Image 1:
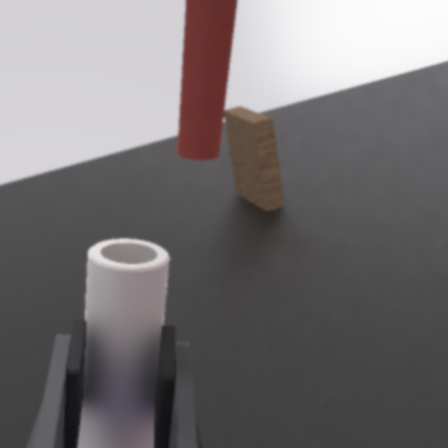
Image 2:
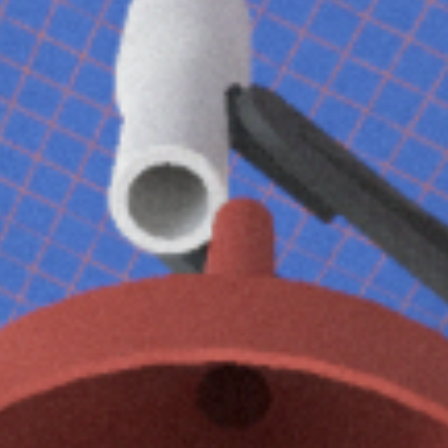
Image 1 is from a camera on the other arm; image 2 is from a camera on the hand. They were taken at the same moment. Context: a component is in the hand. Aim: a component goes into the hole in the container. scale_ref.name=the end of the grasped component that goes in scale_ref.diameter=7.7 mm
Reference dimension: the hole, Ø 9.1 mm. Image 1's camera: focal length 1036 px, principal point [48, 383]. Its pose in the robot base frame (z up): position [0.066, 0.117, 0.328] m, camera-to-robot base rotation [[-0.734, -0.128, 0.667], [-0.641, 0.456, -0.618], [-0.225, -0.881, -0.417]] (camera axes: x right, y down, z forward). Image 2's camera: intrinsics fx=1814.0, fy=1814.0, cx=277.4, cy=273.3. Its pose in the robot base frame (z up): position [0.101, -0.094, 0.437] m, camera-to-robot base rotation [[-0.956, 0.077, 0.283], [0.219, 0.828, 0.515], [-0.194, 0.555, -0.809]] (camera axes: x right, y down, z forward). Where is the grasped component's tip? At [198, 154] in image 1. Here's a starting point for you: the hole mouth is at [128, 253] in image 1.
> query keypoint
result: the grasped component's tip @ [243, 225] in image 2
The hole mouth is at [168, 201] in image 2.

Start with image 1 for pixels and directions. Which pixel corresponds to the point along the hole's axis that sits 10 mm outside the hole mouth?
[132, 191]
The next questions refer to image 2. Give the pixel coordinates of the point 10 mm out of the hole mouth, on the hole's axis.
[163, 239]
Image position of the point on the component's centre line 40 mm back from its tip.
[232, 426]
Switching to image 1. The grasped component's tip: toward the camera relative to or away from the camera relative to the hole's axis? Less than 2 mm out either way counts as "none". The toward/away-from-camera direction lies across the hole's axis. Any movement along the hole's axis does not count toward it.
Toward
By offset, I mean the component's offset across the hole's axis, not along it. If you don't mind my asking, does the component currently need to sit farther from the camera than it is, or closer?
farther
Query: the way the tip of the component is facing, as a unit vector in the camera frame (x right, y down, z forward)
[-0.02, 0.88, 0.48]
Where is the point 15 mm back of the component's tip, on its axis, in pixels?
[207, 48]
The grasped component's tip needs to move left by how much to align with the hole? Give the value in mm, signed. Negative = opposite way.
9.2
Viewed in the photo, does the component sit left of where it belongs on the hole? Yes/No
No
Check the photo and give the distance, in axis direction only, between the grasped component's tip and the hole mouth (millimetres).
17.2 mm
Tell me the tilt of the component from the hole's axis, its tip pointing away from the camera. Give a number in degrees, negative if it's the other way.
-1
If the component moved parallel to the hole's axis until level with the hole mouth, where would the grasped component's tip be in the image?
[187, 263]
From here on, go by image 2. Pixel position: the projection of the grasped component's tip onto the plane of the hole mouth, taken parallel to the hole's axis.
[245, 161]
